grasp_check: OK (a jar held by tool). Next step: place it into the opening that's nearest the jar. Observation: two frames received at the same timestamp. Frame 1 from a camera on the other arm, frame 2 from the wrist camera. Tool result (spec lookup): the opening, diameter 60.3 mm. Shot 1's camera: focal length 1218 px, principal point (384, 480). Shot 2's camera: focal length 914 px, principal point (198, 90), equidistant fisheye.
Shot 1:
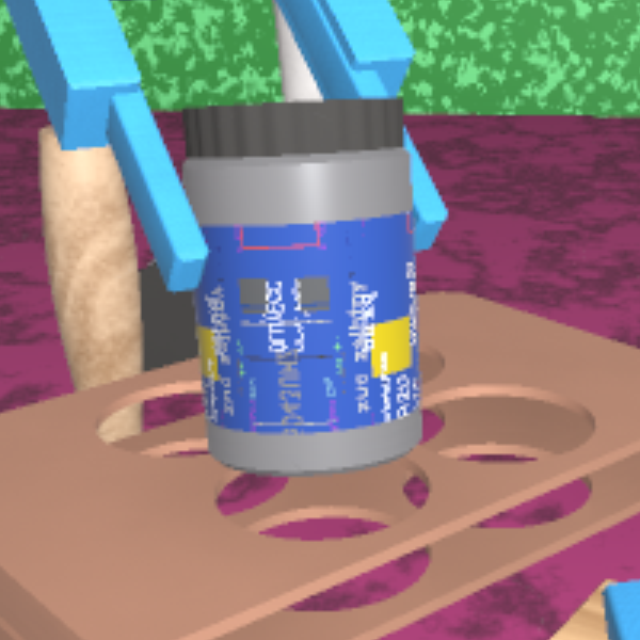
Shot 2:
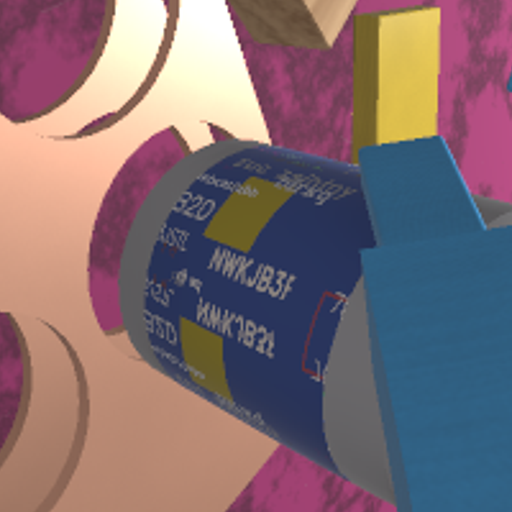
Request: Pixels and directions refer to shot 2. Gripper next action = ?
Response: Swing the jar's rear end 4 deg up in the image and 9 deg away from the camera, pivoting on its leading end. Shift the jar 1.2 mm up in the image. Then guide it straight in.
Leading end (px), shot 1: (316, 447)
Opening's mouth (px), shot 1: (322, 487)
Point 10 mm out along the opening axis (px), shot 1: (320, 455)
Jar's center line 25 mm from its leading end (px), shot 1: (310, 358)
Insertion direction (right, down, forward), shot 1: [0.02, 0.90, 0.44]
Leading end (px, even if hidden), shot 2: (219, 261)
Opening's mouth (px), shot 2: (182, 244)
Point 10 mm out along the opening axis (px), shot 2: (213, 253)
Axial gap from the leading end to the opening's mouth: 12.2 mm
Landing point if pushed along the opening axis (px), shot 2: (181, 249)
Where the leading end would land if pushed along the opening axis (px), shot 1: (318, 487)
